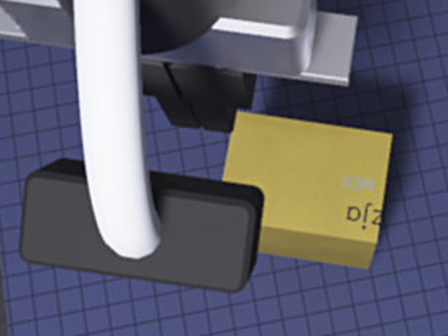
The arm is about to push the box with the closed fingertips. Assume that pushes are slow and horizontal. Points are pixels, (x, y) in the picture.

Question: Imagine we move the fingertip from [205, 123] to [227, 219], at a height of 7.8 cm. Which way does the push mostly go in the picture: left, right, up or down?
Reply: down

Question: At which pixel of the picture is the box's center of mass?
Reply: [306, 196]

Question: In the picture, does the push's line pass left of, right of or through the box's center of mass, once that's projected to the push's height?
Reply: Left of it

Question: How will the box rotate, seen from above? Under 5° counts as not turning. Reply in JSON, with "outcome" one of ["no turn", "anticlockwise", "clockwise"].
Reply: {"outcome": "anticlockwise"}
